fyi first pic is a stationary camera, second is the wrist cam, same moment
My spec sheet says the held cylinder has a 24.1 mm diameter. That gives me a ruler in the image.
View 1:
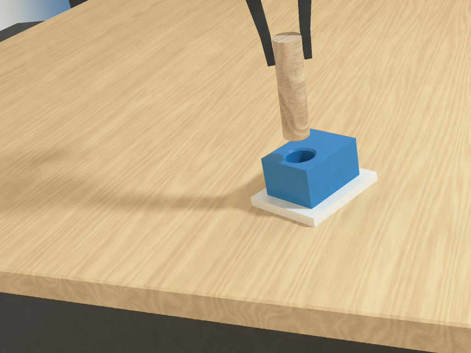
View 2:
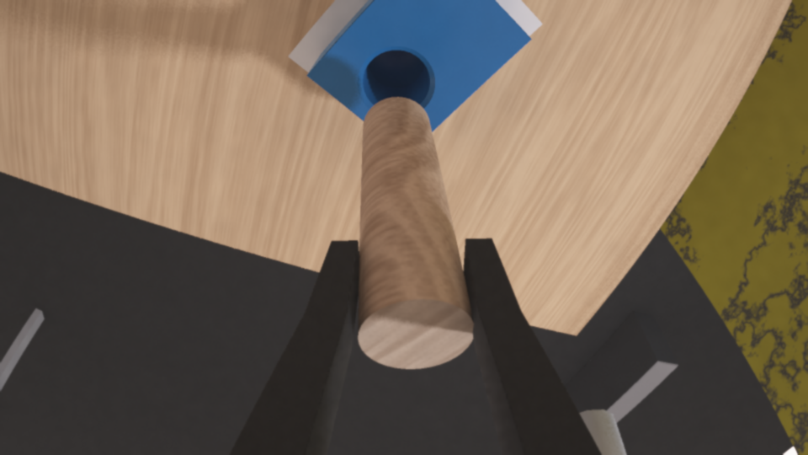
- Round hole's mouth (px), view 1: [299, 155]
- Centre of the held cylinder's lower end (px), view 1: [296, 134]
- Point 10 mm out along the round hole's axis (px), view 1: [298, 145]
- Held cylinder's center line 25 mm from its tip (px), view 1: [293, 109]
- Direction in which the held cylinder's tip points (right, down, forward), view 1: [0.14, 0.84, 0.53]
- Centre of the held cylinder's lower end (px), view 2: [396, 127]
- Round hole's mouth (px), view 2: [396, 83]
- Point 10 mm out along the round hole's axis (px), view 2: [396, 91]
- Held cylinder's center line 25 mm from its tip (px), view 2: [400, 164]
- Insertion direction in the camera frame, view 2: [-0.02, -0.57, 0.82]
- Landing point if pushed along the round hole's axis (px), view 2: [396, 104]
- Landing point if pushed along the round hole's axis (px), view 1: [300, 159]
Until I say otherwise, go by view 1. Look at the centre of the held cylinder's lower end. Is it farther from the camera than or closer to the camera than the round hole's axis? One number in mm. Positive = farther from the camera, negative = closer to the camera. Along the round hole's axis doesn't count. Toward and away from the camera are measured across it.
-8.9
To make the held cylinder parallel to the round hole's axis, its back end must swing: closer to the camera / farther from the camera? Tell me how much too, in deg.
5° farther
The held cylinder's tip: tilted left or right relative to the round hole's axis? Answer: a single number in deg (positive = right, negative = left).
-2
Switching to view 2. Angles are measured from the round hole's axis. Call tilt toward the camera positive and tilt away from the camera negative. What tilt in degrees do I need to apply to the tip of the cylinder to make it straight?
-5°
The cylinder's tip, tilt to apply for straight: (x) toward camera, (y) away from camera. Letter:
y
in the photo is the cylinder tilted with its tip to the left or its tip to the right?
left
